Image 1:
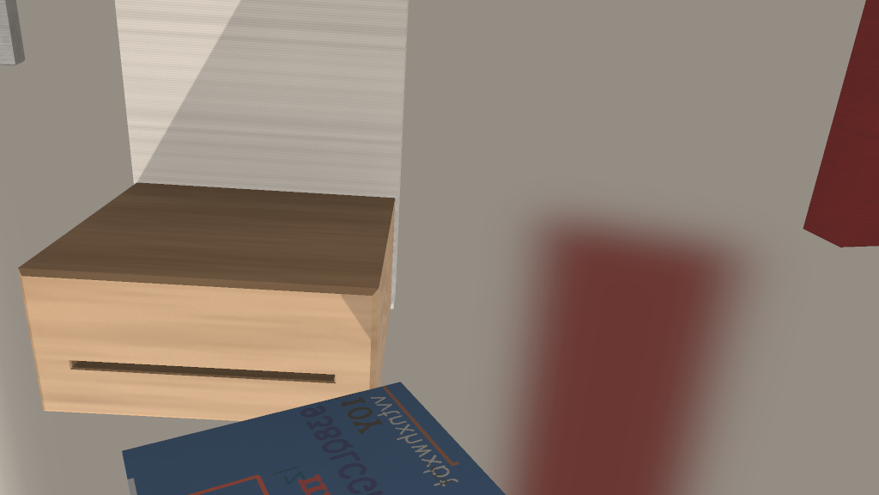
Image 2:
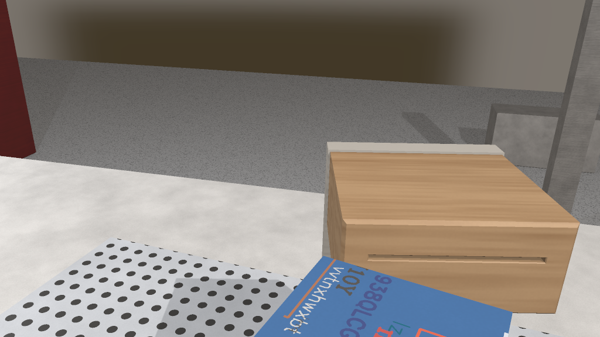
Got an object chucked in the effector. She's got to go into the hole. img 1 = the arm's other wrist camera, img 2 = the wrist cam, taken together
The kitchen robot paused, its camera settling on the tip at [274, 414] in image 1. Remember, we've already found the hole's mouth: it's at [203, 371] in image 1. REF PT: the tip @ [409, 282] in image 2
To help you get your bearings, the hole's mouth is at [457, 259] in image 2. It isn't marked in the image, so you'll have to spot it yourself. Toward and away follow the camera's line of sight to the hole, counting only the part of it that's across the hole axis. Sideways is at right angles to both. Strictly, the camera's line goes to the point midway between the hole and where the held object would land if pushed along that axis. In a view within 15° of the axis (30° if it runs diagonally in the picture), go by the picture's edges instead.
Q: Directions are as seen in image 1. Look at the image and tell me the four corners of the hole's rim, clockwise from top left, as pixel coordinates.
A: [73, 361], [331, 375], [331, 382], [74, 368]
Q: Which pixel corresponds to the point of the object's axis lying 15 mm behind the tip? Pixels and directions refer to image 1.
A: [298, 458]
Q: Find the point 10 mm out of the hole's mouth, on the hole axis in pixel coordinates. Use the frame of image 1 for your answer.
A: [187, 399]
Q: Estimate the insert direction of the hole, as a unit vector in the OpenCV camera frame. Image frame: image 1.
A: [0.00, -0.37, 0.93]
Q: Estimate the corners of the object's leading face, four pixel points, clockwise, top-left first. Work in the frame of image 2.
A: [327, 256], [507, 310], [506, 312], [327, 259]
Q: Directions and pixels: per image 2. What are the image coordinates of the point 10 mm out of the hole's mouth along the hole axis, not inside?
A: [467, 278]
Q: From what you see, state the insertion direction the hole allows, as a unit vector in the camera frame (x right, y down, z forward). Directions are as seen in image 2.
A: [0.00, -0.37, 0.93]
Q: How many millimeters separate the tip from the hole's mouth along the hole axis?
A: 13.0 mm
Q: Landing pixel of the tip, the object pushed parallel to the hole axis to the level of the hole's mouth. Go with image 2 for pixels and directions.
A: [400, 257]
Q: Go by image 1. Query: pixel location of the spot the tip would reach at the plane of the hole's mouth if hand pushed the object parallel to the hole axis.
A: [287, 377]
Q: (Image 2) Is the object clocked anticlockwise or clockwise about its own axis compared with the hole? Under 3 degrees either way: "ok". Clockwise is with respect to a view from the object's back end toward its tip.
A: ok
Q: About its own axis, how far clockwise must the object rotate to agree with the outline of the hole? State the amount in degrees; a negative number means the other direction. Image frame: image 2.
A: 1
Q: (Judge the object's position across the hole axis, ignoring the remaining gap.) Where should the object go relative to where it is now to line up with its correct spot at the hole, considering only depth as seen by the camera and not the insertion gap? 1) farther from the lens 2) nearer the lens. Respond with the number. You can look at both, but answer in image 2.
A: 1
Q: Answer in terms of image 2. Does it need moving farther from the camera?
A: Yes.
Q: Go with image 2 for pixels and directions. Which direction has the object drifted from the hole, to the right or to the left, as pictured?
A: It has drifted to the left.
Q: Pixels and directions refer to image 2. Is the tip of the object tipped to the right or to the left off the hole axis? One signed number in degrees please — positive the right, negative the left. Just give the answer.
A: 26
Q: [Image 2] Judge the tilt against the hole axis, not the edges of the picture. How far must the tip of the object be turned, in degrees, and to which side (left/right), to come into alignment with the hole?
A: 26 degrees, left
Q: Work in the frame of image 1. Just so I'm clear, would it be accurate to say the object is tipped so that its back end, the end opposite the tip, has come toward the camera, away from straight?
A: Yes
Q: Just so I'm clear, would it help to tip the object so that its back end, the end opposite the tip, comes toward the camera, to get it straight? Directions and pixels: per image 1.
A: No
